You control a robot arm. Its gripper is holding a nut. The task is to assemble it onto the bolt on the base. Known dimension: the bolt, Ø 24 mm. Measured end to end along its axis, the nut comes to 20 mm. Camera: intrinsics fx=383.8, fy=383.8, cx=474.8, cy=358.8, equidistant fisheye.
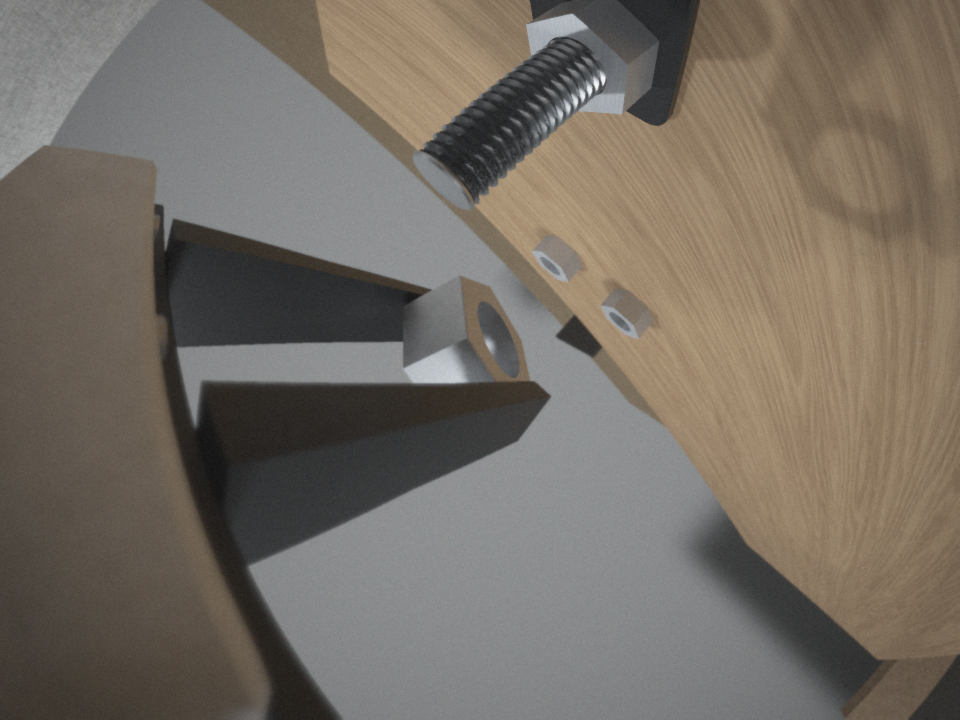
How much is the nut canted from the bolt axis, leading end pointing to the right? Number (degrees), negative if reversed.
17
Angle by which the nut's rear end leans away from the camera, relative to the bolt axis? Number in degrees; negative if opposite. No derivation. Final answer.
26
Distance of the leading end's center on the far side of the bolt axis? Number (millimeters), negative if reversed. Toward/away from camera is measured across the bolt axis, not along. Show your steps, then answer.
Leading end at [499, 339], bolt at [440, 183]
Gap along the axis ≈ 21.1 mm
Pushed straight on, it lands at [547, 287]
Its miss has a component of 3.2 px further from the camera
Scale that way ≈ 0.81 px/mm
Offset = 3.2 / 0.81 = 4.0 mm
Final answer: 4.0
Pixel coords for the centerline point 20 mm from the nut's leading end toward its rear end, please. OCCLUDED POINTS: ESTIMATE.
[444, 364]
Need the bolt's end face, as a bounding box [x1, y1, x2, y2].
[413, 156, 469, 209]
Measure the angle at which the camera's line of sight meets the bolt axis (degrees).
77°
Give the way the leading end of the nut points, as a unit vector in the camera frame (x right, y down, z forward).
[0.84, -0.38, -0.38]
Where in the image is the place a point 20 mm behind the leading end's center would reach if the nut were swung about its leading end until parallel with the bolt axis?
[453, 389]
